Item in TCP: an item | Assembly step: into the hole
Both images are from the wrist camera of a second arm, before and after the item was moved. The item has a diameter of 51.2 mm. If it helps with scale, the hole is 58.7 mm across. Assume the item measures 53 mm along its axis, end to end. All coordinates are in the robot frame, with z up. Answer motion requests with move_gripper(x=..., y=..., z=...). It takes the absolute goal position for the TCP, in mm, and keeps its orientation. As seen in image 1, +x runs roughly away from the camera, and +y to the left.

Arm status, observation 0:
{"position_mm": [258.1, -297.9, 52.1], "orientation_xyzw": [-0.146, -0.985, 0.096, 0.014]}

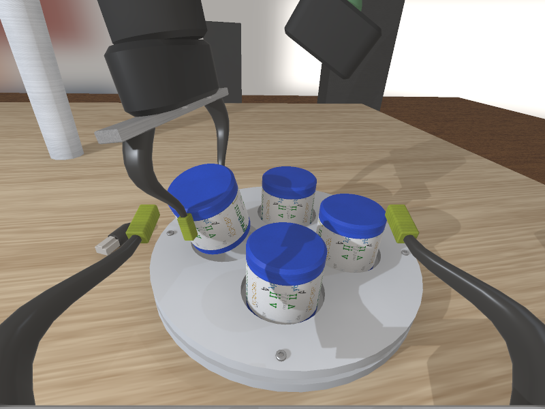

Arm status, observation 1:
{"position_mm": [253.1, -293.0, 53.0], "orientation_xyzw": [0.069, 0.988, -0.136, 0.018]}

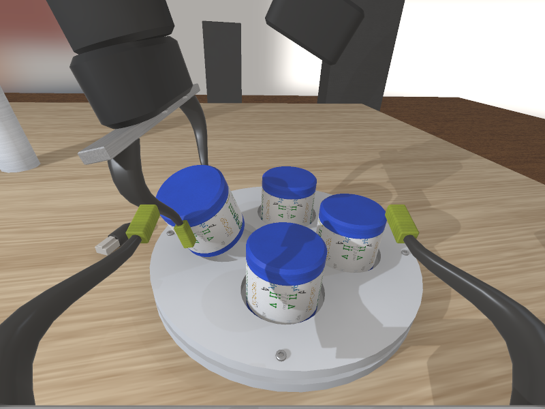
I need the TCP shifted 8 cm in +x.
move_gripper(x=333.1, y=-293.0, z=53.0)

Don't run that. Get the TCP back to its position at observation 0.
move_gripper(x=258.1, y=-297.9, z=52.1)

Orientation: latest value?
[0.069, 0.988, -0.136, 0.018]
